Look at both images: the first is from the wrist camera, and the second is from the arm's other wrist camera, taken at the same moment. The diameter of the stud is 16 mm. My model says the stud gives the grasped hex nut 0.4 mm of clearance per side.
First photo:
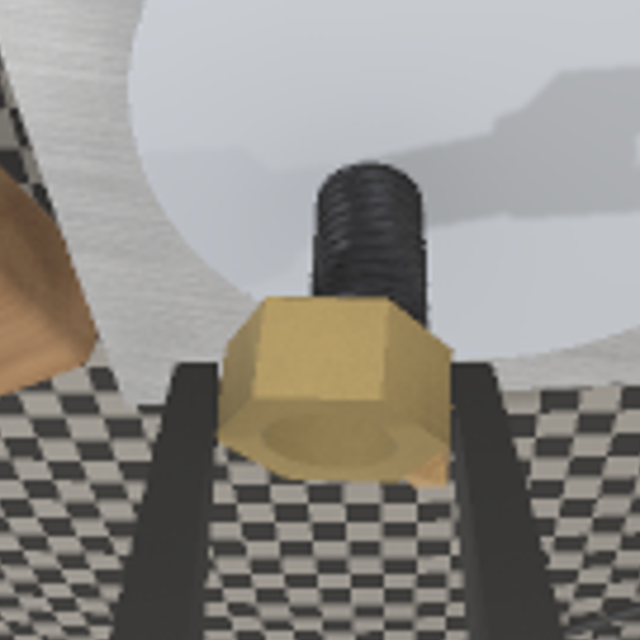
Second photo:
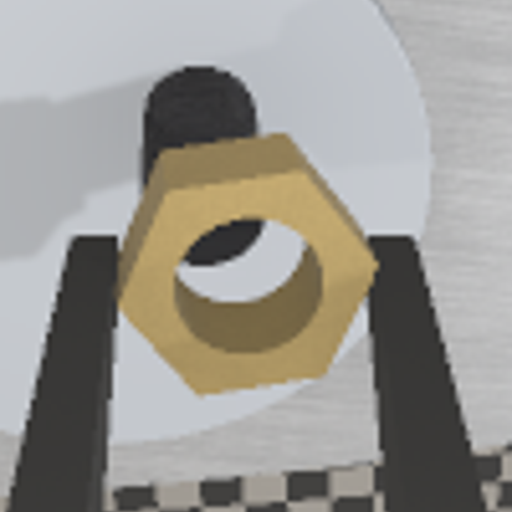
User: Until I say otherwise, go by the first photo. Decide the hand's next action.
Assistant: Tilt the grasped hex nut's back end 3.5° right and 12.7° toward the camera, pivoting on its leading end. Move the grasped hex nut 3.9 mm right and 0.9 mm away from the camera. Then push it straight on.
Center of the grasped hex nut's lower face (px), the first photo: (338, 346)
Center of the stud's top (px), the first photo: (369, 331)
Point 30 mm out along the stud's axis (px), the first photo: (367, 526)
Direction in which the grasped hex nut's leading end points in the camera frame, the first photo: [0.10, -0.84, 0.54]
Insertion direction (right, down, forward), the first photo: [0.04, -0.70, 0.71]
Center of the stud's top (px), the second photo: (203, 218)
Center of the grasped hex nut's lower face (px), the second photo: (236, 239)
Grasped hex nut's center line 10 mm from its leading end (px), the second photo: (245, 274)
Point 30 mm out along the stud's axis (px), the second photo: (209, 384)
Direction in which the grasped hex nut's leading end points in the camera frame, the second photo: [-0.08, -0.29, 0.95]
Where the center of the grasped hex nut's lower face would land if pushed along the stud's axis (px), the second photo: (235, 223)
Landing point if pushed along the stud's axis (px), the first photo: (339, 326)
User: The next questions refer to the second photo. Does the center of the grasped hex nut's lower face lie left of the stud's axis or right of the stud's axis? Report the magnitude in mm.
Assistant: Right, 3.9 mm
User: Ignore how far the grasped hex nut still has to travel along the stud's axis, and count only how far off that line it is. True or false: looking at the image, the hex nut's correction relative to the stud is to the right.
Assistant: False
